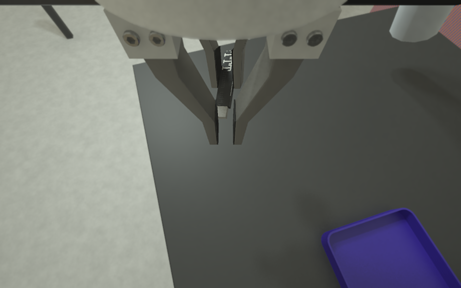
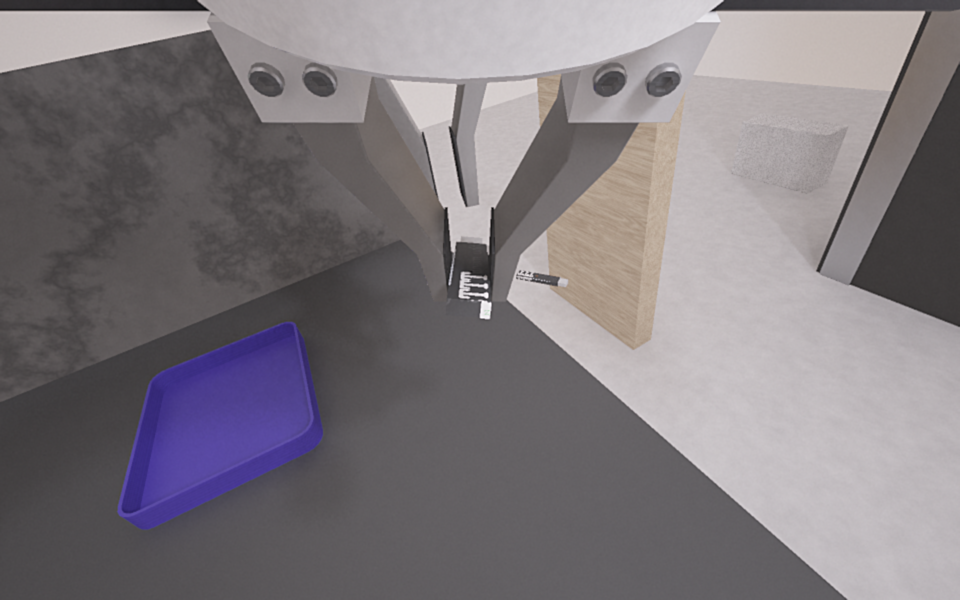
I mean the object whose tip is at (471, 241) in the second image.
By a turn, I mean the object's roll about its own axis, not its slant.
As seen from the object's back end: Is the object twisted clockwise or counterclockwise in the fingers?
clockwise
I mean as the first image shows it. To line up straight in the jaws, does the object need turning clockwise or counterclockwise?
clockwise
